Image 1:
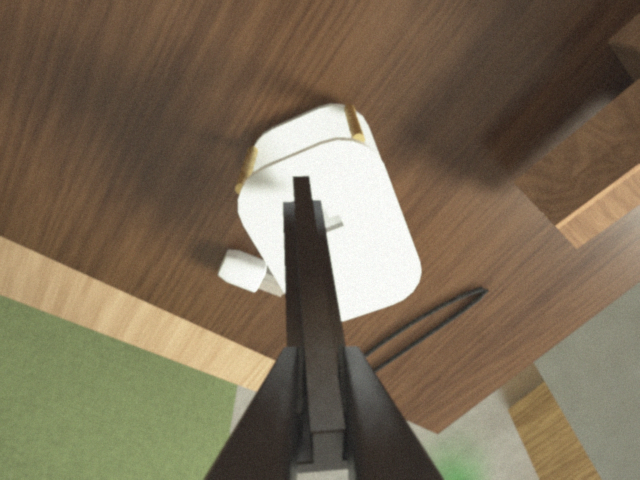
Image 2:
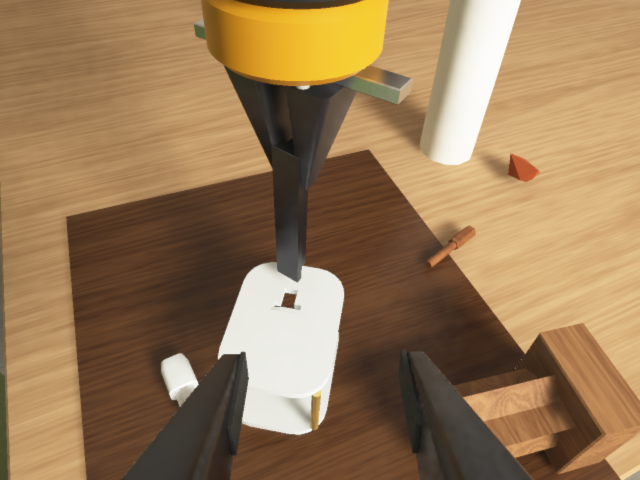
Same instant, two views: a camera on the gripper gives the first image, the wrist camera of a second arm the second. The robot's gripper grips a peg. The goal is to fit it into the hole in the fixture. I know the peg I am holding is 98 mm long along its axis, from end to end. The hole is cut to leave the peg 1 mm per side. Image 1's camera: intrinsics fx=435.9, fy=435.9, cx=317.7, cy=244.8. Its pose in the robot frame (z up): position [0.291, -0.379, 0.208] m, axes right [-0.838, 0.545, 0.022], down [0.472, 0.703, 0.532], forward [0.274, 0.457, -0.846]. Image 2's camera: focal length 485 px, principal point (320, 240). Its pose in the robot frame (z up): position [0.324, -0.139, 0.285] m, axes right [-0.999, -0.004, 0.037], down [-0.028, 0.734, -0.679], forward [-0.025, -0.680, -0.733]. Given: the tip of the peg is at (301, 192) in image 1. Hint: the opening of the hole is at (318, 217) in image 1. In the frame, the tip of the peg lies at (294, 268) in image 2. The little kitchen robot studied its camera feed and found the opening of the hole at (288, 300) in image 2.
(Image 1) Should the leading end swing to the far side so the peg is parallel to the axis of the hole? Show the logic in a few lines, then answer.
Leading end at (301, 192)
50 mm back along its center line: (310, 283)
If it were straight, that would be at (299, 272)
The difference has a component of 11.5 px to the far side
At about 2.95 px/mm, that's 11.5 / 2.95 = 3.9 mm
Its back end leans asin(3.9 / 50) = 4° that way, so its leading end points to the near side
=> Yes

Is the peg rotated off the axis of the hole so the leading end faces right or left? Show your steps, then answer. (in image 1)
Leading end at (301, 192)
50 mm back along its center line: (310, 283)
If it were straight, that would be at (299, 272)
The difference has a component of 10.7 px right
At about 3.65 px/mm, that's 10.7 / 3.65 = 2.9 mm
Its back end leans asin(2.9 / 50) = 3° that way, so its leading end points left
=> Left

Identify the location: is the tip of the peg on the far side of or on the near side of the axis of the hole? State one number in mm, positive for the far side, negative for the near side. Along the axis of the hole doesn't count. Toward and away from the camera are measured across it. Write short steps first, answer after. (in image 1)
Image 1: leading end at (301, 192), hole at (318, 217)
Image 2: leading end at (294, 268), hole at (288, 300)
Let g be the gap along the axis, d the offset away from image 1's camera, and s the offset to the right in image 1
s ≈ -6.3 mm
In image 1 it looks -9.1 mm out along the axis: 0.48 g + 0.88 d + 0.03 s = -9.1
In image 2 it looks 18.4 mm out along the axis: 0.58 g - 0.65 d - 0.48 s = 18.4
Solving: g = 9.4 mm, d = -15.3 mm
=> -15.3

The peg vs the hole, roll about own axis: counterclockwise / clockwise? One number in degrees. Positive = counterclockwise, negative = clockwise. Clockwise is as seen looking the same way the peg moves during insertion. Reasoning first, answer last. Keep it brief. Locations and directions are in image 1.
Across its leading end, its midline runs from (281, 193) to (321, 192)
Matched to the hole, that would run from (283, 200) to (319, 185)
So it's rolled about 23° clockwise
=> -23

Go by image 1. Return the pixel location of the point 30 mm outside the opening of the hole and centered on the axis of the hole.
(320, 258)

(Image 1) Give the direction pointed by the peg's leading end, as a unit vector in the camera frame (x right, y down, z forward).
[-0.08, -0.59, 0.80]

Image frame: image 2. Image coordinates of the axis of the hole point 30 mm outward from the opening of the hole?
(287, 267)

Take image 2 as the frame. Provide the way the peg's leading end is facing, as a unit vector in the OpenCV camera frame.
[-0.04, 0.60, 0.80]

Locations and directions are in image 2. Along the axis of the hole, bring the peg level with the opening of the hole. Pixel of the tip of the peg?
(294, 278)

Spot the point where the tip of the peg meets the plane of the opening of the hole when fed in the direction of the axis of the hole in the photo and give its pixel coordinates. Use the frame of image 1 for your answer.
(301, 182)

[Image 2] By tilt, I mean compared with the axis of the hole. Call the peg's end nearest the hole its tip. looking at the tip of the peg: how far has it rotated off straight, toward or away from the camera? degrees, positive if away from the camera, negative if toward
+6°

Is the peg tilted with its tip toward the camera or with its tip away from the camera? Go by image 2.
It's tilted 6° with its tip away from the camera.
